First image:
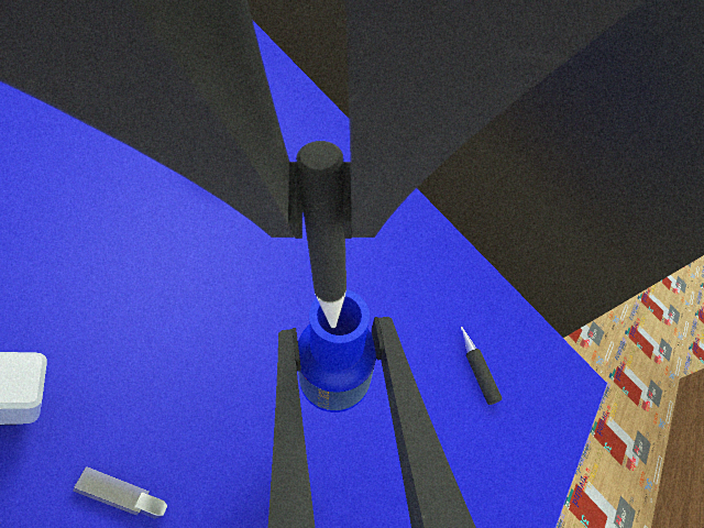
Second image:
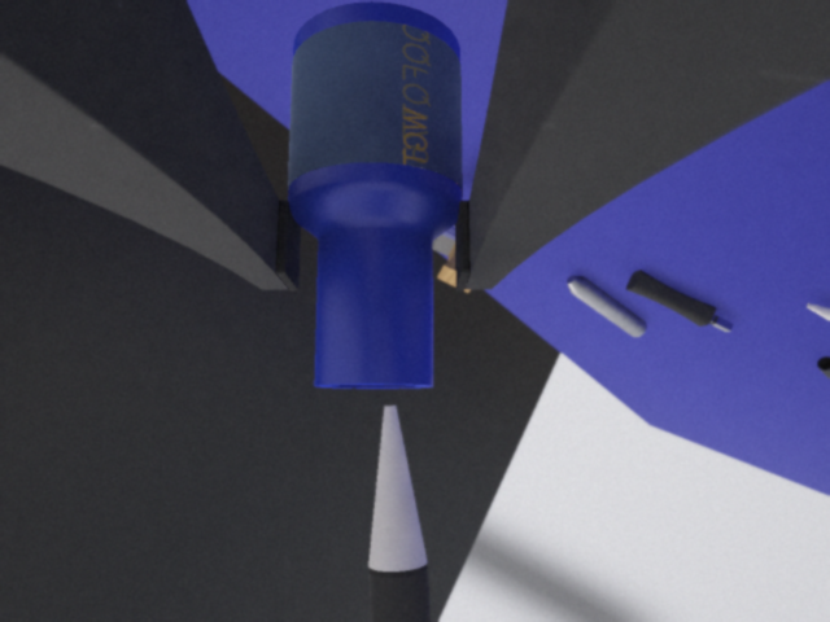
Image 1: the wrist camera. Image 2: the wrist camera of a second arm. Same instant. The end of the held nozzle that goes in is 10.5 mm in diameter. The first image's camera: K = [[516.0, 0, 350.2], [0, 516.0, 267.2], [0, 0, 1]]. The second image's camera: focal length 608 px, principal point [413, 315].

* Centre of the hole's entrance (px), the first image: [339, 314]
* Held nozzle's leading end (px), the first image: [333, 325]
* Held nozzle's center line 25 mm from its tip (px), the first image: [330, 293]
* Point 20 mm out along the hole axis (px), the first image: [341, 289]
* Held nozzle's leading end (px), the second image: [390, 406]
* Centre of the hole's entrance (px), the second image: [374, 386]
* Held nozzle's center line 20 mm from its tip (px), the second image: [395, 517]
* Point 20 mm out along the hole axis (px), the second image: [373, 491]
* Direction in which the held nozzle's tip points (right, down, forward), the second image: [-0.06, -0.99, 0.15]
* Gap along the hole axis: 3.9 mm
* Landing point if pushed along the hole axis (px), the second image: [390, 385]
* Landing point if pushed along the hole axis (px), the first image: [333, 329]
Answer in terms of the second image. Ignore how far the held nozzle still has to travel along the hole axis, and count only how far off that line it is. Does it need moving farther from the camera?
Yes.
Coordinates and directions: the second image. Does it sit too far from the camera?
No.
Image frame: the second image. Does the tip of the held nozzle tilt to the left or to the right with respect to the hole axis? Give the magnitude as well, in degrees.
3 deg left
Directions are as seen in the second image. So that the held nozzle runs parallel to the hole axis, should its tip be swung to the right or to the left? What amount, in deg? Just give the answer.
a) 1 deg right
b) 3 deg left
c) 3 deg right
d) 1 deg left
c
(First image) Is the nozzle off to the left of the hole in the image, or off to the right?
It's off to the left.
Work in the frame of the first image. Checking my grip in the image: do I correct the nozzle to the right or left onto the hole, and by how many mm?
Right, 2.1 mm
